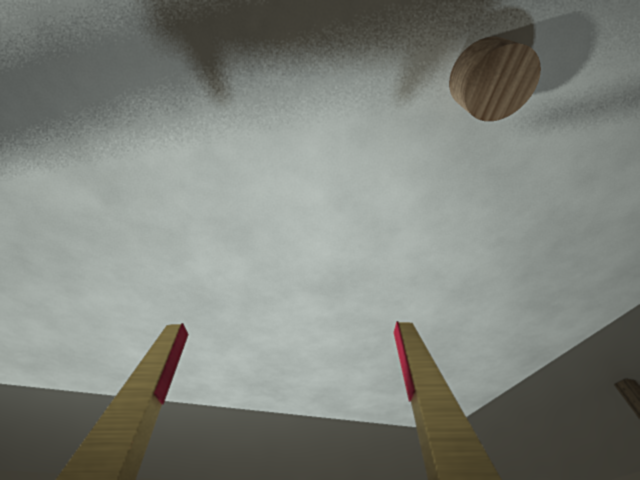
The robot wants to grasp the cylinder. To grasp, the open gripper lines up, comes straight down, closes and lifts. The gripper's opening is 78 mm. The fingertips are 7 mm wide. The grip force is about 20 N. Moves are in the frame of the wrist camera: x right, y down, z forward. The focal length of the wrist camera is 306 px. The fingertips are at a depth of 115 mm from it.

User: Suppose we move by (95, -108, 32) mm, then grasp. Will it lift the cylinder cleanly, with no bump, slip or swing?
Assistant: Yes.
